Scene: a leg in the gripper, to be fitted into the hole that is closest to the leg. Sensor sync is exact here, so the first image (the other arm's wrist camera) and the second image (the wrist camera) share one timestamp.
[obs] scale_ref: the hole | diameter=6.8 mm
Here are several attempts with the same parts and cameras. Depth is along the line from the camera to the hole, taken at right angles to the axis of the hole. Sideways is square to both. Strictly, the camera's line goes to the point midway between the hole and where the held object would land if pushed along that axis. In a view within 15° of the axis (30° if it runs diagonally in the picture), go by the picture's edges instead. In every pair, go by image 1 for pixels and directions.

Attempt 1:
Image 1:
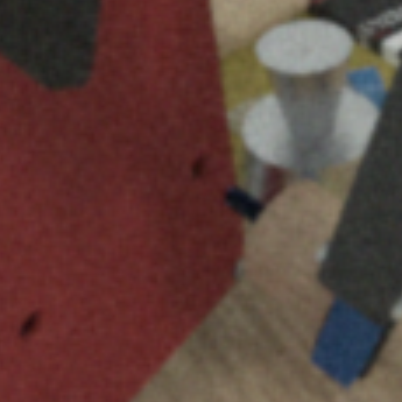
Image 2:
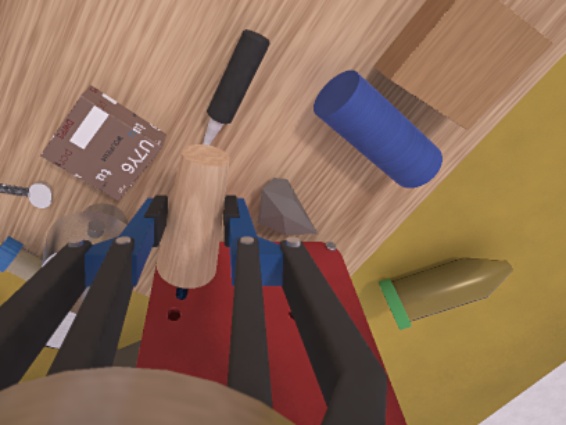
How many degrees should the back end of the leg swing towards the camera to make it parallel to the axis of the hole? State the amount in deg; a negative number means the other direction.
-1
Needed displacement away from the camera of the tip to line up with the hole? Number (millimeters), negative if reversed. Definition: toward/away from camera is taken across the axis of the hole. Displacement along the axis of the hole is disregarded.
2.4
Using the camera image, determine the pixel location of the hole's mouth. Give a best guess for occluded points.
[200, 168]

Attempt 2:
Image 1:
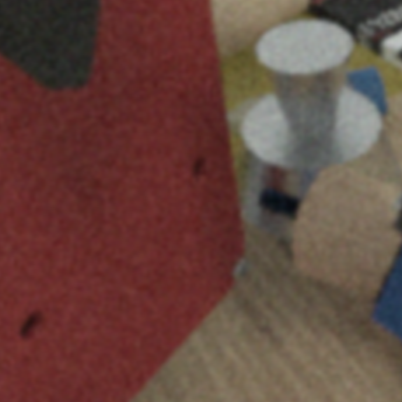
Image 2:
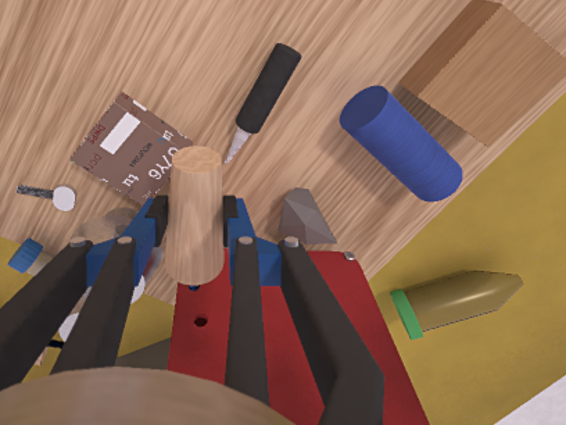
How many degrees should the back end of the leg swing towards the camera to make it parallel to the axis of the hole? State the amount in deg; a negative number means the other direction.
-1
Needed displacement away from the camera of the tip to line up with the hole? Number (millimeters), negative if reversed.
-7.1
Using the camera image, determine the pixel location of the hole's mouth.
[200, 168]

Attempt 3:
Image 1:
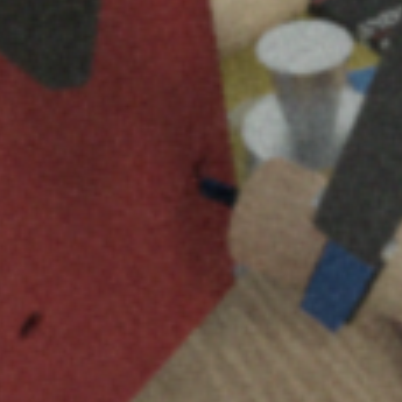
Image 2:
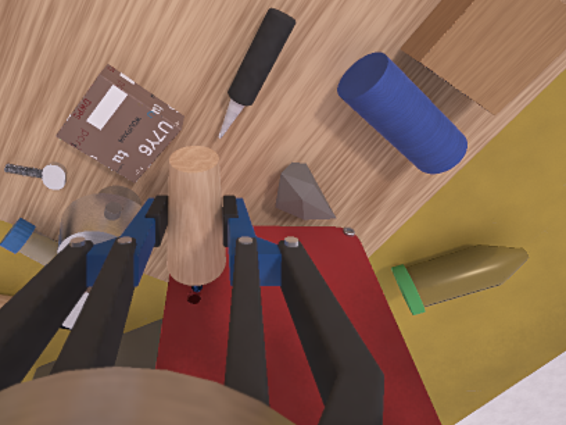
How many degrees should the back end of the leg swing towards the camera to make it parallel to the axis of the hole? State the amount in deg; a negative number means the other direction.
2
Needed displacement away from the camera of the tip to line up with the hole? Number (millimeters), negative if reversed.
-2.6
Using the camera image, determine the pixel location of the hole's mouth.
[200, 168]

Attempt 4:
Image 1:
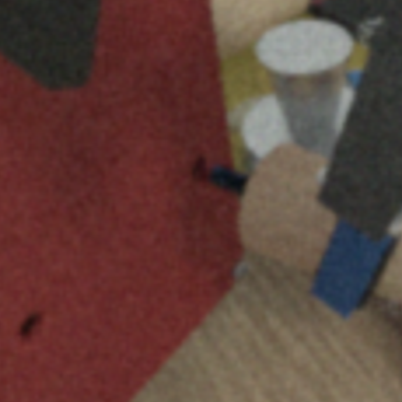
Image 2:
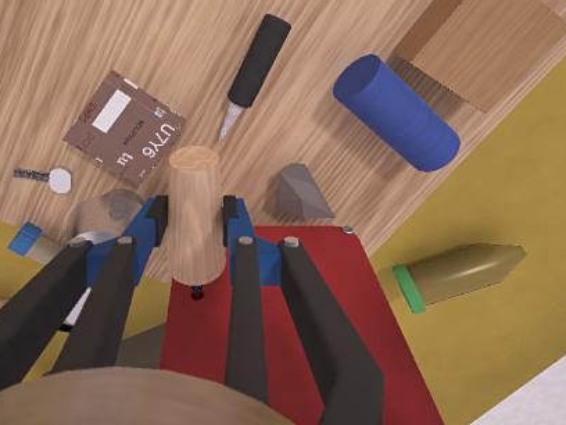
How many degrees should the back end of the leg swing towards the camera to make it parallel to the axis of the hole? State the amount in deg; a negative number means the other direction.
0
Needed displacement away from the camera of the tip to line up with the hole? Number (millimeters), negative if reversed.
0.0
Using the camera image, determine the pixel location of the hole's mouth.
[200, 168]

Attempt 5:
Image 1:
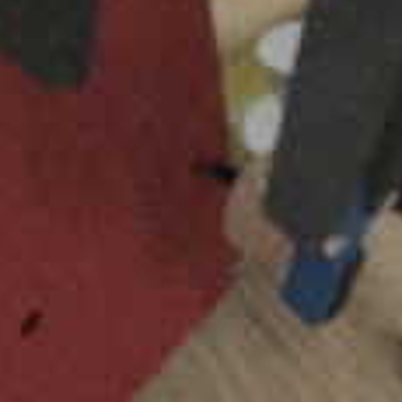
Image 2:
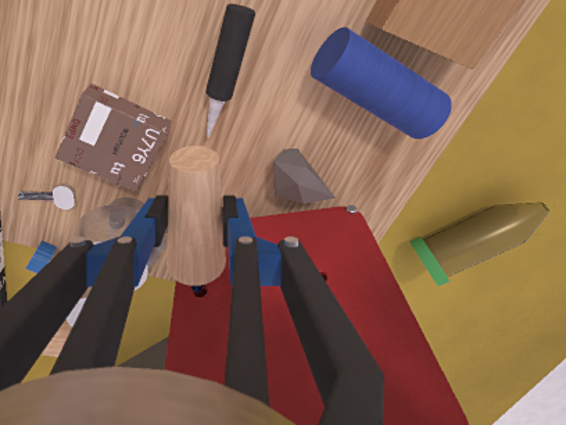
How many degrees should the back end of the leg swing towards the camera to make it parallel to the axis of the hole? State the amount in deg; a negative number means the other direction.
-6
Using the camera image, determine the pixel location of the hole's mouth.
[200, 168]
